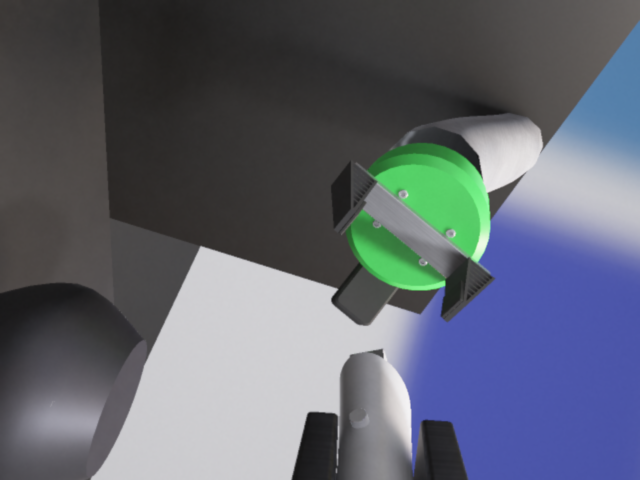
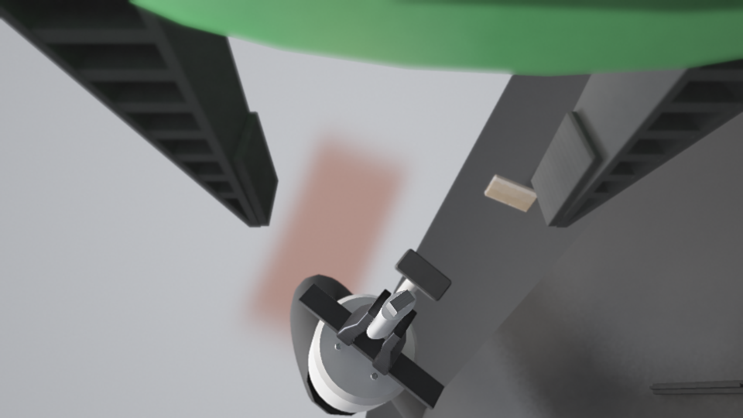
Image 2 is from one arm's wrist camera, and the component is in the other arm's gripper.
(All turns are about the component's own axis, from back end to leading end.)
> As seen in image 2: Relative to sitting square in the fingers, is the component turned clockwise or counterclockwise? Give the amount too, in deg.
Clockwise, 17°

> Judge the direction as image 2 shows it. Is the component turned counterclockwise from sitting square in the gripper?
No

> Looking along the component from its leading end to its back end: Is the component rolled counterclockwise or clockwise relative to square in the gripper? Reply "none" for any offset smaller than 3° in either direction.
Clockwise

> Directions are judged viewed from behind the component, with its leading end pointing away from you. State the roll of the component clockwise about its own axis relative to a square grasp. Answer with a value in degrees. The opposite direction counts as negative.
-17
